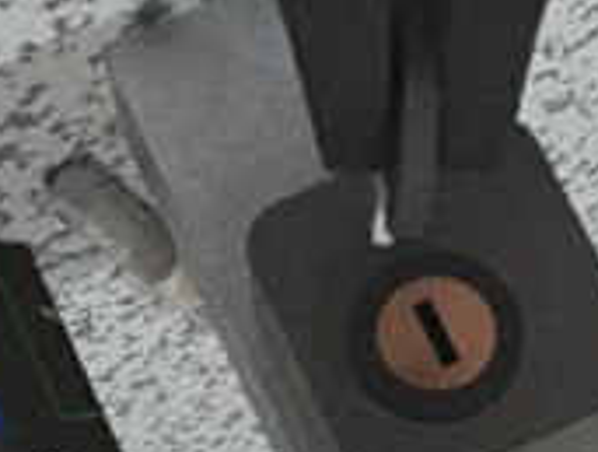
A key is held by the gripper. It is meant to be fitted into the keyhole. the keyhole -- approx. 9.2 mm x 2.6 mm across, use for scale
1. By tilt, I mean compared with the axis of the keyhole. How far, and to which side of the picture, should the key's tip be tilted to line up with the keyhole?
4° to the right
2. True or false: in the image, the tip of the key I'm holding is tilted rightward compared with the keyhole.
False
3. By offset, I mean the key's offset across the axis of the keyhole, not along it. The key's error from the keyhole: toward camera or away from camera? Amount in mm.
Away from camera, 8.5 mm.
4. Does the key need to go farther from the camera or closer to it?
Closer to the camera, by 8.5 mm.
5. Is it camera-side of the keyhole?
No.
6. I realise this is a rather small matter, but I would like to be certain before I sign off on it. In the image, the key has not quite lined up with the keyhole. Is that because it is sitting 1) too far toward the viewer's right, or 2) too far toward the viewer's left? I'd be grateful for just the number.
2
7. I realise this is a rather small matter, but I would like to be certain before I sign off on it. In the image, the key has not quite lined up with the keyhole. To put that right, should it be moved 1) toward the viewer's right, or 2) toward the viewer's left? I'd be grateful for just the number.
1
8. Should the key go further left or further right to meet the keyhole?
right
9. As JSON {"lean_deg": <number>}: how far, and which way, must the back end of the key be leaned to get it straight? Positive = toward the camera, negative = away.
{"lean_deg": -3}
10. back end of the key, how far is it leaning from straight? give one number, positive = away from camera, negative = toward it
-3°
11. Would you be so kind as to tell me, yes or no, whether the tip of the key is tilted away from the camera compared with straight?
Yes
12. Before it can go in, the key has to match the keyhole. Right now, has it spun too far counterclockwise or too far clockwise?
clockwise
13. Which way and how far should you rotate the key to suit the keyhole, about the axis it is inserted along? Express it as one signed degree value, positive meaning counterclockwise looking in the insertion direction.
+25°
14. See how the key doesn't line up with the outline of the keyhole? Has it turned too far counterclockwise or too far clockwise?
clockwise
